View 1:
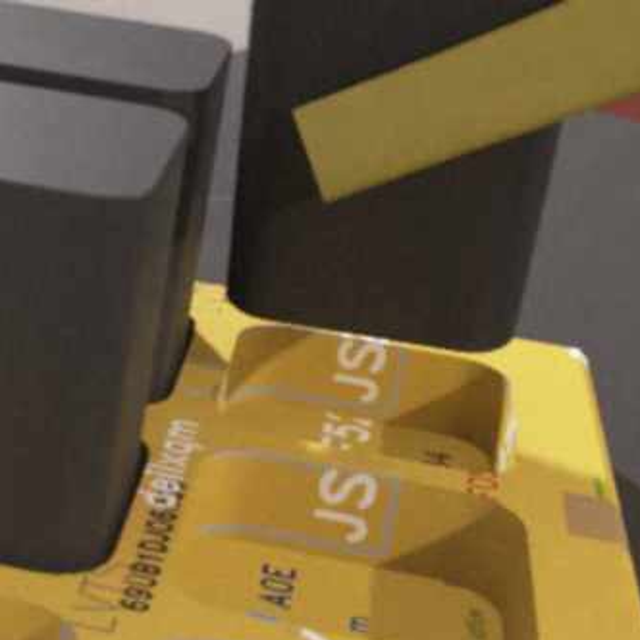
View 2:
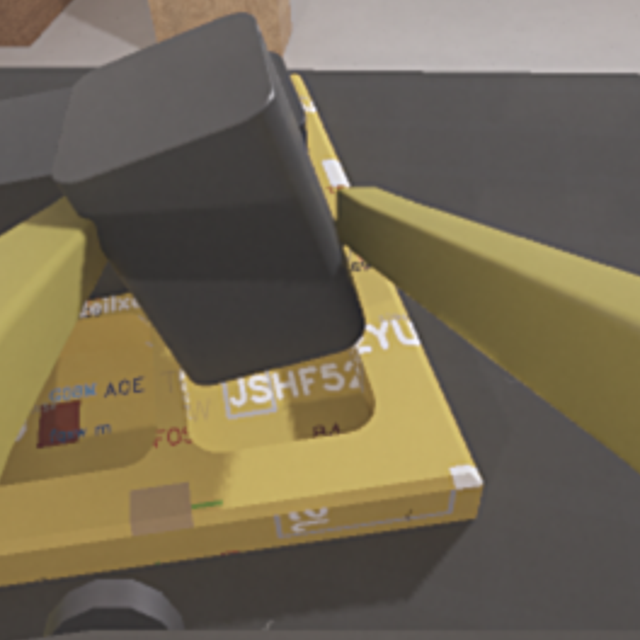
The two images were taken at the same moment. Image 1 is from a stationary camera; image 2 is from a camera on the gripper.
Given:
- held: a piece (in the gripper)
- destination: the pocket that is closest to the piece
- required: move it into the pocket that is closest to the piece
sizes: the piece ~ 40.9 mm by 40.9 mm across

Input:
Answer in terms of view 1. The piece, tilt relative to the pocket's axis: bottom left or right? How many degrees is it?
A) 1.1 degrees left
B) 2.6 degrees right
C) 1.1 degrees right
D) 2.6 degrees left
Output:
B
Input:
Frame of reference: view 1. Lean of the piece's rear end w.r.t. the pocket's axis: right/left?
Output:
left
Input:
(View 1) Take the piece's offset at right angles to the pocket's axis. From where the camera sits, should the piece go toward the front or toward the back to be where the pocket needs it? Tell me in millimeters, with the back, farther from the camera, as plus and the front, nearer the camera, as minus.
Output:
-1 mm
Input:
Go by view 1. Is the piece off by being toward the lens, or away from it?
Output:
Away from the lens, 1 mm.
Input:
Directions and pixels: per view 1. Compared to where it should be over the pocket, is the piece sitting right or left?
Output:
left
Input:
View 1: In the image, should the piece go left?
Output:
No
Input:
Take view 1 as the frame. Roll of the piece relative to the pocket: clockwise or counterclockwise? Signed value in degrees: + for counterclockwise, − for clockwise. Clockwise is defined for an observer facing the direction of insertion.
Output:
-3.4
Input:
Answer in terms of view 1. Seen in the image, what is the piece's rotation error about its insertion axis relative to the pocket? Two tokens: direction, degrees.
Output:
clockwise 3.4
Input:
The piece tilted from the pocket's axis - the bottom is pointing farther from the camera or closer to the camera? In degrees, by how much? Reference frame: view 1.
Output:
13.6 degrees farther
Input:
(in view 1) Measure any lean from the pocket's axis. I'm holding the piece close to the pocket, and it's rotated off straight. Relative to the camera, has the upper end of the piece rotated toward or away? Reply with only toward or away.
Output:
toward
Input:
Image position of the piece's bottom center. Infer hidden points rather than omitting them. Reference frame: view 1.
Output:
[380, 261]
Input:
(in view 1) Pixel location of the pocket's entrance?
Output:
[369, 392]
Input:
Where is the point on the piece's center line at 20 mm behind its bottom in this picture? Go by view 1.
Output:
[399, 140]
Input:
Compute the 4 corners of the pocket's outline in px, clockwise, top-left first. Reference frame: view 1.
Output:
[242, 317], [509, 365], [521, 482], [210, 423]
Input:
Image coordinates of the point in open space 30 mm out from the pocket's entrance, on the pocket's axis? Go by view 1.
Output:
[410, 204]
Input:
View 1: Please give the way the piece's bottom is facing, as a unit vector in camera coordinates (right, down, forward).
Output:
[0.00, 0.77, 0.63]
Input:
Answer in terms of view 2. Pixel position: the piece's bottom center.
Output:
[264, 296]
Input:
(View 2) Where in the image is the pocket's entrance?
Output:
[267, 359]
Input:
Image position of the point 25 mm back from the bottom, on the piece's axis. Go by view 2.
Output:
[225, 220]
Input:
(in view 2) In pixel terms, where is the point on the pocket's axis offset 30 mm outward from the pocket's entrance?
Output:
[255, 277]
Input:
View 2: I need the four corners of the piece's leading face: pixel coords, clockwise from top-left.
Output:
[182, 260], [333, 212], [374, 344], [184, 394]
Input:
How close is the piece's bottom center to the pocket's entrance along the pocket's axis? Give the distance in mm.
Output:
20 mm
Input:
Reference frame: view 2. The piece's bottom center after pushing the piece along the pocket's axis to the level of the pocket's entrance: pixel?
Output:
[272, 349]
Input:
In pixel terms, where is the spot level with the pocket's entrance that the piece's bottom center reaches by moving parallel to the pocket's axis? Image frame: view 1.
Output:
[353, 385]
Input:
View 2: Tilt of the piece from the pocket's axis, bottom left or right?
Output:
right
